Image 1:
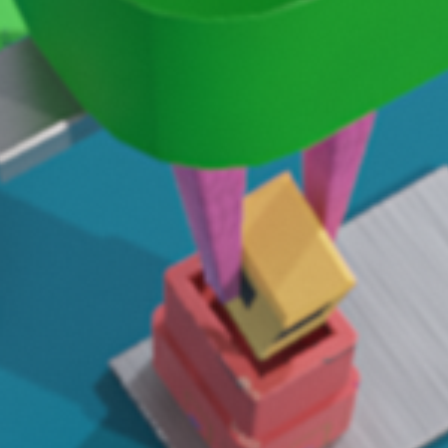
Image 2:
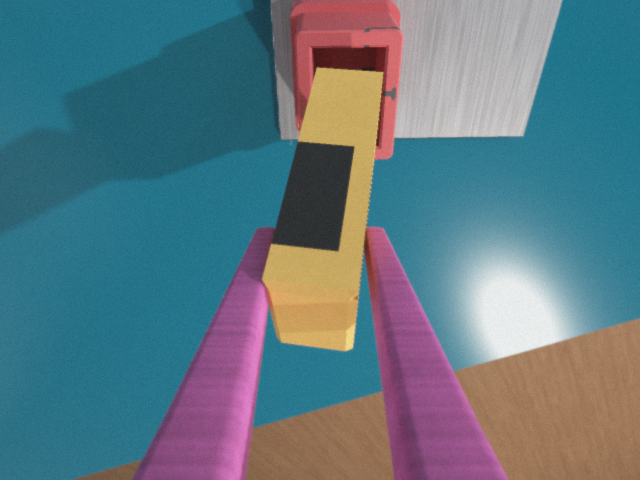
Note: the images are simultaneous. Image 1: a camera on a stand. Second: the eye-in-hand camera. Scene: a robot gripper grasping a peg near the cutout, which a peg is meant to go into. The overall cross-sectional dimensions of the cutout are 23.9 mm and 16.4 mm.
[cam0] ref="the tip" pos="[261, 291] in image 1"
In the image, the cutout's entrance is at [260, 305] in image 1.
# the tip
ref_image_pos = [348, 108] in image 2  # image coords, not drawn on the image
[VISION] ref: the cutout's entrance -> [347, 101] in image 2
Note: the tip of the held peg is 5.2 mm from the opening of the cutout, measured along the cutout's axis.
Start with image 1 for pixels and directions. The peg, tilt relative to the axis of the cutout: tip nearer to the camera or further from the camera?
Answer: further
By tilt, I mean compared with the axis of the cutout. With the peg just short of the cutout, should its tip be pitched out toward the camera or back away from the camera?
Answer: Out toward the camera
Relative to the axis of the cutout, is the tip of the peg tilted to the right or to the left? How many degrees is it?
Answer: left, 3.6°
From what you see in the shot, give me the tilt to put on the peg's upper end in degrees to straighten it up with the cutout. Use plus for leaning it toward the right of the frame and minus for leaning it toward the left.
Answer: -3.6°
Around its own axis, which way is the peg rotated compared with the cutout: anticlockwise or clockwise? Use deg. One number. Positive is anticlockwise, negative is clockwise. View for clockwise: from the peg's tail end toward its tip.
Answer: -0.9
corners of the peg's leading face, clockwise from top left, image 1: [207, 264], [260, 232], [314, 319], [261, 351]
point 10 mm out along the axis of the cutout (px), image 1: [263, 281]
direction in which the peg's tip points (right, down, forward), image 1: [-0.04, 0.11, 0.99]
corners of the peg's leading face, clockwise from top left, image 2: [323, 69], [377, 73], [370, 141], [324, 137]
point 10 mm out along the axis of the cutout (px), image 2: [350, 118]
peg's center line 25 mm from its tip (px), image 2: [334, 190]
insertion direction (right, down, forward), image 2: [0.00, -0.62, 0.79]
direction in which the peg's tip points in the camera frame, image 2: [0.15, -0.81, 0.57]
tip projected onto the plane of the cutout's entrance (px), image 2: [347, 99]
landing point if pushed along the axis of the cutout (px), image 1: [259, 304]
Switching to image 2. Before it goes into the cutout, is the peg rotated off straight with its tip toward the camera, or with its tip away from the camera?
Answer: It's rotated with its tip toward the camera.
